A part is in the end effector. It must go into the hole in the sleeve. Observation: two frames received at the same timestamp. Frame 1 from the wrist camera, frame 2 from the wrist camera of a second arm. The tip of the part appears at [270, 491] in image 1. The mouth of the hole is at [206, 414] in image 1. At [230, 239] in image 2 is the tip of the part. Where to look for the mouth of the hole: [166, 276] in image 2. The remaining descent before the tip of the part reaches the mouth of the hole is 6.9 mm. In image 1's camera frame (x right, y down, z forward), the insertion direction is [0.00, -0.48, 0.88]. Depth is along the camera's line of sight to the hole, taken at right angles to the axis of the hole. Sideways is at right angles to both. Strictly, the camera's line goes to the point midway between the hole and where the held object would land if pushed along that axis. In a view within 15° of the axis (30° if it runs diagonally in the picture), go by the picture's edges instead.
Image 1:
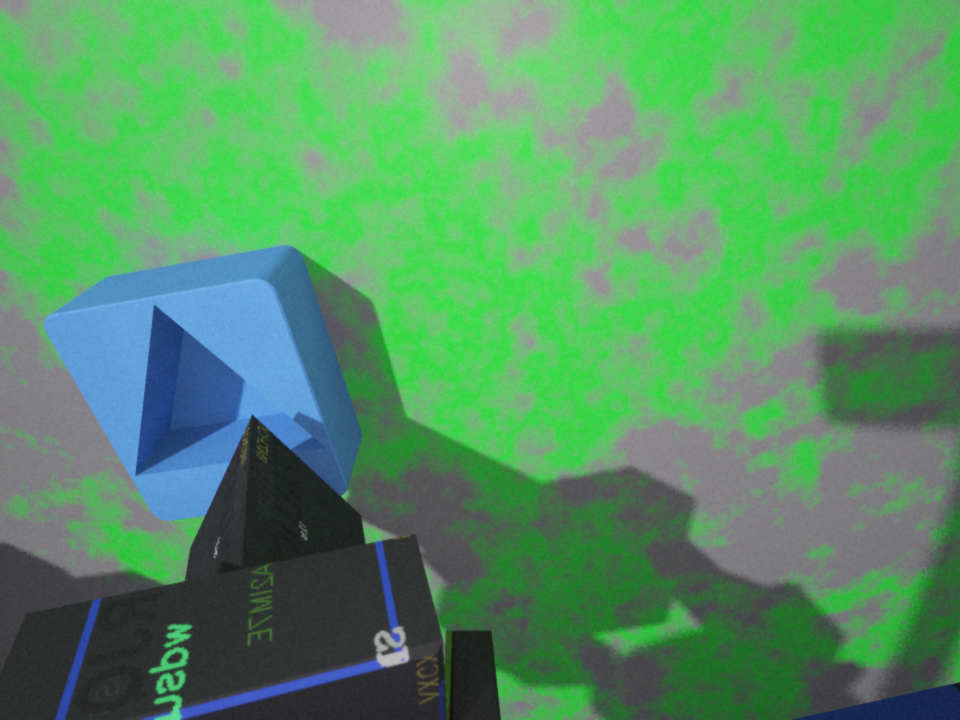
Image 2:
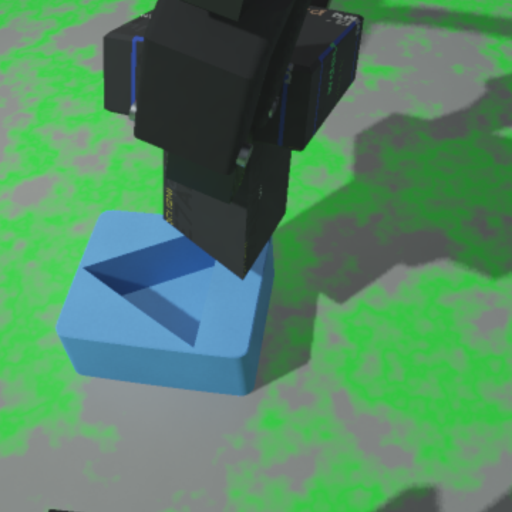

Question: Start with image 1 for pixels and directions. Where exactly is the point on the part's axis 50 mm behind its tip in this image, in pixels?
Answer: [265, 711]
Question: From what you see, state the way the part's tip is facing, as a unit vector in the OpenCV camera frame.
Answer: [-0.27, -0.48, 0.83]
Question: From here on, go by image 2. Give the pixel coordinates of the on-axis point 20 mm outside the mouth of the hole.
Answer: [155, 229]
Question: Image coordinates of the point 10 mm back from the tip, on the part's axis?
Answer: [231, 209]
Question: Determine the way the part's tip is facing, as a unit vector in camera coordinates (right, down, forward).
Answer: [-0.14, 0.84, 0.52]
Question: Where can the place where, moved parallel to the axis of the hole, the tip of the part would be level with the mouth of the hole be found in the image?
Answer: [232, 255]
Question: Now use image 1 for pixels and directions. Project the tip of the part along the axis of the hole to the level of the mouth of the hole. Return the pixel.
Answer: [279, 471]
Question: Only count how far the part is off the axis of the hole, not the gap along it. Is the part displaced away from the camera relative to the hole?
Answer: Yes
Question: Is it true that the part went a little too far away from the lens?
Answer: Yes
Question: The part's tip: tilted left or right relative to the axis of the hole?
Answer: Left
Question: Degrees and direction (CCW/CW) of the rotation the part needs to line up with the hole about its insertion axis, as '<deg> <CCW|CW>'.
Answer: 10 CCW
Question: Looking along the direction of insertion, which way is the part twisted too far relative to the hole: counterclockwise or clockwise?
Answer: clockwise
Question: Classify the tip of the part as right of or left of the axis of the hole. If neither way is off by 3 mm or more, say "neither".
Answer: Right
